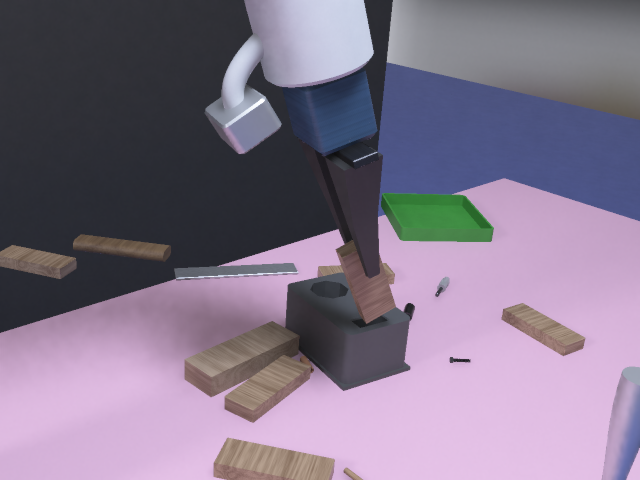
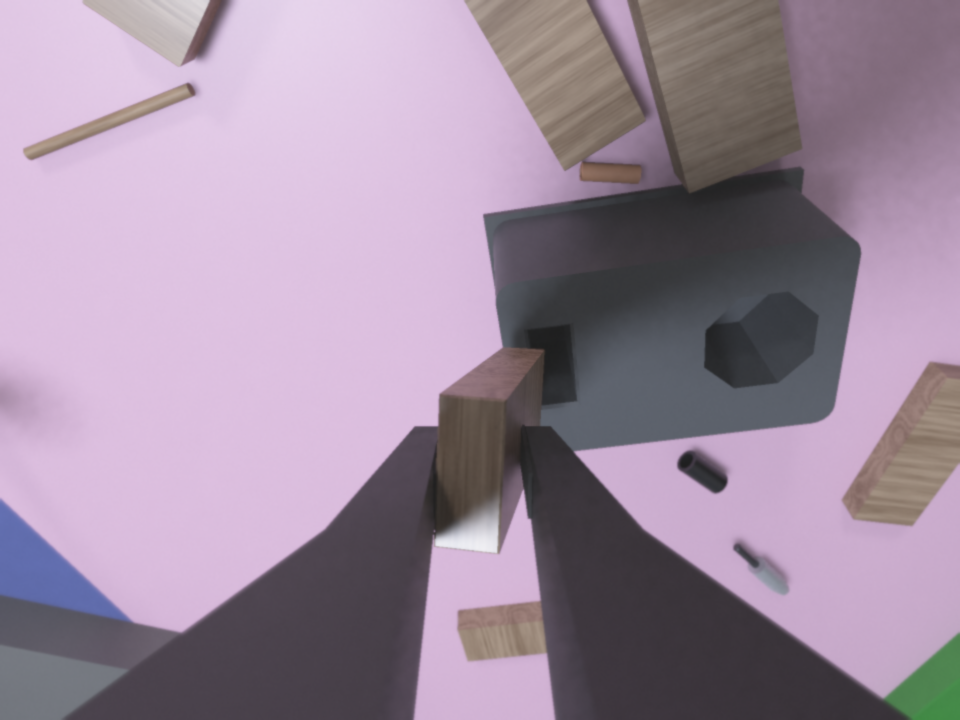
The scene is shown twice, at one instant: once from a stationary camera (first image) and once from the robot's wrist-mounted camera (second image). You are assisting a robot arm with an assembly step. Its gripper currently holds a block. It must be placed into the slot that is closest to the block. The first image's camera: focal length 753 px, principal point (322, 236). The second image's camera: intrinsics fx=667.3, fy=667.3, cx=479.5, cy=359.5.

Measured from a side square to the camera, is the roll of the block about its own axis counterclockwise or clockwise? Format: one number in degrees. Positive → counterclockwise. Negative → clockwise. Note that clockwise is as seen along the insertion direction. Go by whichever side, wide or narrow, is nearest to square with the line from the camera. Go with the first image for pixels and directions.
14.7
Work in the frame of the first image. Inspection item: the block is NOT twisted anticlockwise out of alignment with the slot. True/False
True
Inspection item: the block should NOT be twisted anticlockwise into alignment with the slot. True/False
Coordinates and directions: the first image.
False
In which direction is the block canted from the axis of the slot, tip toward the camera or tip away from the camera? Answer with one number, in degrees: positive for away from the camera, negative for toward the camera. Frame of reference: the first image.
23.1
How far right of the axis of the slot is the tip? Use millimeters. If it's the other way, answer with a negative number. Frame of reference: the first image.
5
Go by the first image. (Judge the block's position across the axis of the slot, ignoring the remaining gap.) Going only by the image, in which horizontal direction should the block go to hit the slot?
Leftward
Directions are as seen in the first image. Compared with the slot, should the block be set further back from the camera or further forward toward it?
Further back
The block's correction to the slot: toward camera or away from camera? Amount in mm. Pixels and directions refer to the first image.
Away from camera, 9 mm.
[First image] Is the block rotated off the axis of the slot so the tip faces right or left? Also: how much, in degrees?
16.7 degrees right
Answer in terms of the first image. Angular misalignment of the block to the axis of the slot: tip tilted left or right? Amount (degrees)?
16.7 degrees right
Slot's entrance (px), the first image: (370, 320)
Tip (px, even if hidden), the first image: (377, 311)
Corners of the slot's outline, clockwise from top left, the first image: (351, 320), (379, 313), (388, 319), (360, 327)
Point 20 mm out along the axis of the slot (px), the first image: (372, 298)
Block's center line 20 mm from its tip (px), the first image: (372, 294)
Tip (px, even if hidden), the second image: (521, 396)
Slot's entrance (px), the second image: (553, 368)
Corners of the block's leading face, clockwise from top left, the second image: (504, 348), (543, 351), (538, 443), (500, 440)
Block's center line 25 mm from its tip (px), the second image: (509, 414)
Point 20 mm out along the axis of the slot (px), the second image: (560, 409)
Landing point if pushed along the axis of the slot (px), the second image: (518, 369)
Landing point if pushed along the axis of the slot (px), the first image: (376, 326)
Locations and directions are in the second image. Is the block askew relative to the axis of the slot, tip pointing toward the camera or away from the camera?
Away
